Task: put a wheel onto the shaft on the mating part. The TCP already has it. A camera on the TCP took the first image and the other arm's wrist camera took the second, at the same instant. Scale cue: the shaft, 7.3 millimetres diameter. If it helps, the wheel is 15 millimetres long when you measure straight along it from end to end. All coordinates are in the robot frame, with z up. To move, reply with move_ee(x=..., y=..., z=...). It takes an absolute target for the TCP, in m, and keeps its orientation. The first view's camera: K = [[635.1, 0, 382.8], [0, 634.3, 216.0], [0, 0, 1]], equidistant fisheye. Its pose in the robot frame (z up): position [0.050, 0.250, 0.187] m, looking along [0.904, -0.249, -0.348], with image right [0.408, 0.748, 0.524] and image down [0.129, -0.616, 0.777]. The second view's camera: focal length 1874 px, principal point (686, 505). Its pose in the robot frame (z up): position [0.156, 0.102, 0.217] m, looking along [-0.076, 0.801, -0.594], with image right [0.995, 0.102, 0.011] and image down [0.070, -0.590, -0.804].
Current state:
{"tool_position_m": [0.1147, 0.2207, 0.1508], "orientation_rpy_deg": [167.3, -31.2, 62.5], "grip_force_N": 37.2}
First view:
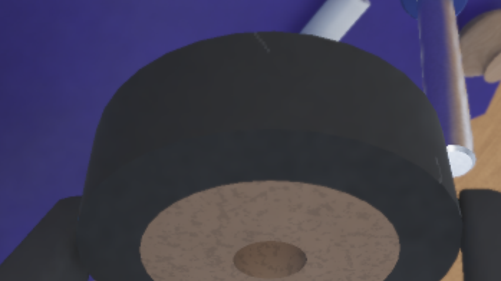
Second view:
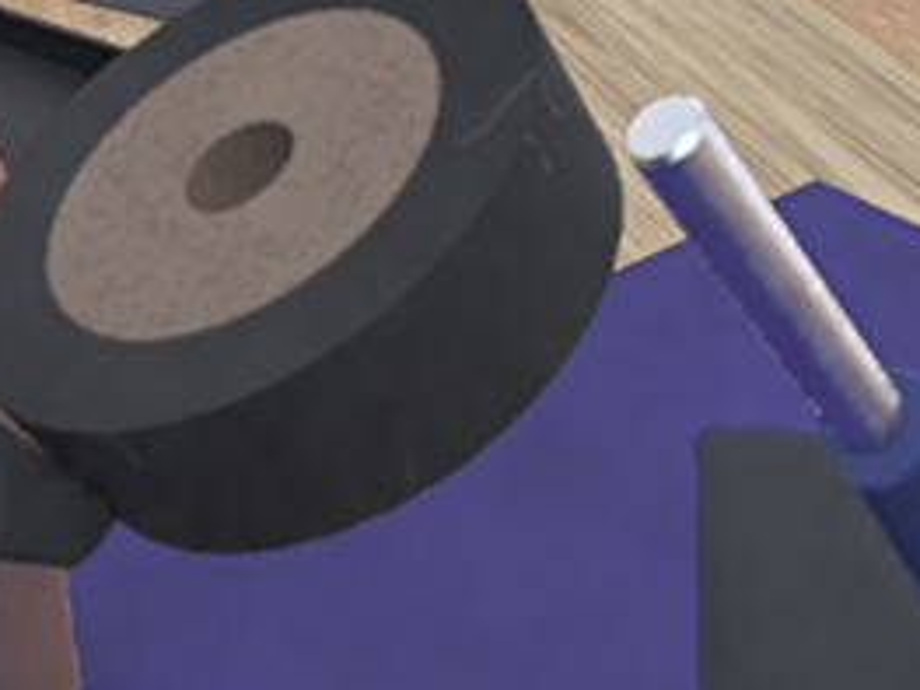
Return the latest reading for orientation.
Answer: [167.3, -31.2, 62.5]
